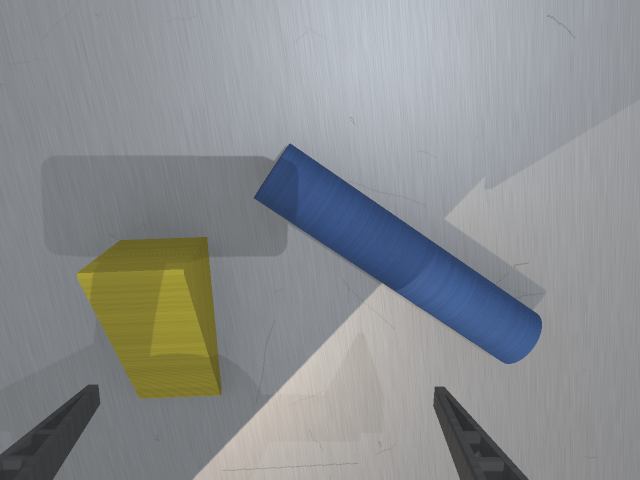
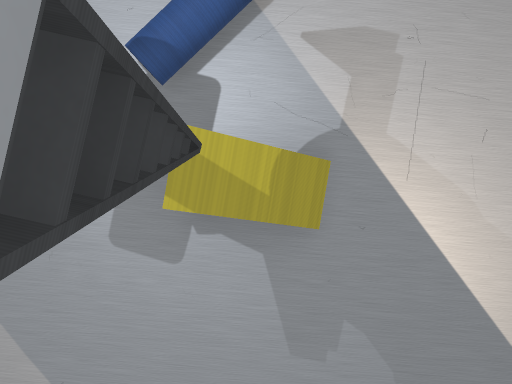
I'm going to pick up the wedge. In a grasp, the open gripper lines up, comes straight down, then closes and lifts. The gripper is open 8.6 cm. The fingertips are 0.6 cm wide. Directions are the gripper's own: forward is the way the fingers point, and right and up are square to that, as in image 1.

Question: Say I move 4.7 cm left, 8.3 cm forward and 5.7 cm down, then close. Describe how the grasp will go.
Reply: The fingers miss it, and close on air.

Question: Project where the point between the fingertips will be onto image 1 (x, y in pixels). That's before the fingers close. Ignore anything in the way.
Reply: (175, 405)
